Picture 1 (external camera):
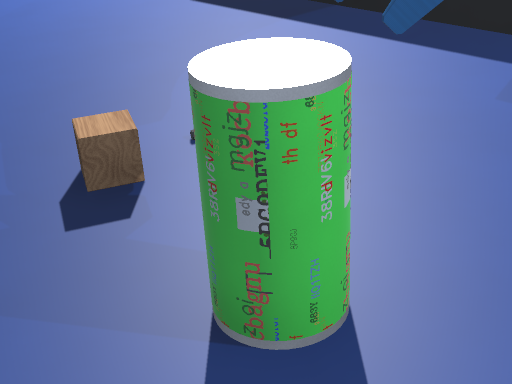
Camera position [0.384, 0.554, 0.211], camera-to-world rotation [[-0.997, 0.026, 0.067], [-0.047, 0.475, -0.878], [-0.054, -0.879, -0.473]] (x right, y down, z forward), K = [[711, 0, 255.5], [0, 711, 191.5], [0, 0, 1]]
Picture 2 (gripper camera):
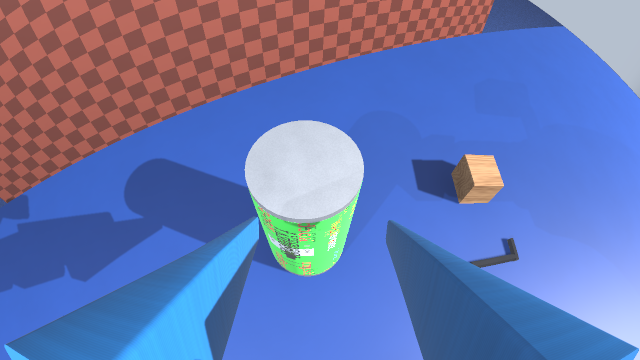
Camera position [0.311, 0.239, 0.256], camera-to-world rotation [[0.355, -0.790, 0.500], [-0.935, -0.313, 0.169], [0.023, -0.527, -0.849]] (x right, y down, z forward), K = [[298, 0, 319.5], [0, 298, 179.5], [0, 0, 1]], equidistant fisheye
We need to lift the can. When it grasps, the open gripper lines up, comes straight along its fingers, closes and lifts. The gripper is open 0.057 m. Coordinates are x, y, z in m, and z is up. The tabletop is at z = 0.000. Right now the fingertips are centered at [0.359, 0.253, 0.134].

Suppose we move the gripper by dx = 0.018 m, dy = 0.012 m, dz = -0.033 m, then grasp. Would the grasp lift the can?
No
